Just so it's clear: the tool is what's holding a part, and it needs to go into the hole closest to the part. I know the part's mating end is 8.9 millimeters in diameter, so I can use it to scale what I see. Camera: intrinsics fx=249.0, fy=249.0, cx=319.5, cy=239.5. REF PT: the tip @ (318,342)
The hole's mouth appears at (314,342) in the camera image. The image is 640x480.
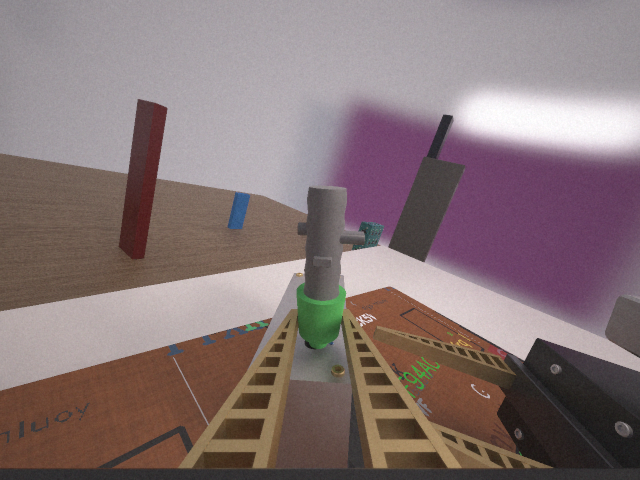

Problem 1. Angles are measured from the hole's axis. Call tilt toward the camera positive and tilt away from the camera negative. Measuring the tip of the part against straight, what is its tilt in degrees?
-4°

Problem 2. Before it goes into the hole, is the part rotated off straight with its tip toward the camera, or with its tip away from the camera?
It's rotated with its tip away from the camera.

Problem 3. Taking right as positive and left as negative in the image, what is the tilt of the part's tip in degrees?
-2°

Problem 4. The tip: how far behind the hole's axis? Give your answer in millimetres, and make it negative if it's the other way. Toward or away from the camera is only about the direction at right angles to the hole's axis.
-2

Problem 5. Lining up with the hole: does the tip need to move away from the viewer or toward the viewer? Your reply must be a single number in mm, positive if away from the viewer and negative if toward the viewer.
2

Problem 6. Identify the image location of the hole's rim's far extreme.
(315,336)

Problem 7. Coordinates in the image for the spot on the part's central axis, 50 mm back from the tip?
(324,241)

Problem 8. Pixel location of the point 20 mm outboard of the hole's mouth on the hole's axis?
(315,304)

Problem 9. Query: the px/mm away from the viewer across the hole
1.3

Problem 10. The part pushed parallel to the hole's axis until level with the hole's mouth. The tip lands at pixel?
(318,345)

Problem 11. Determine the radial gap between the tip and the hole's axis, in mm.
3 mm
